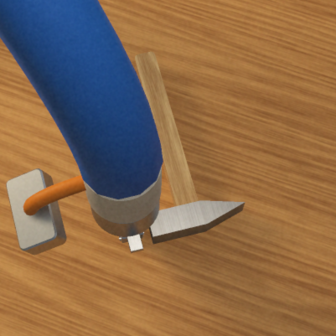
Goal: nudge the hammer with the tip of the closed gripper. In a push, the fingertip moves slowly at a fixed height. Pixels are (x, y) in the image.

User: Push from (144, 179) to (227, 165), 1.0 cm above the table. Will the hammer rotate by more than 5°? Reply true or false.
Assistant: true
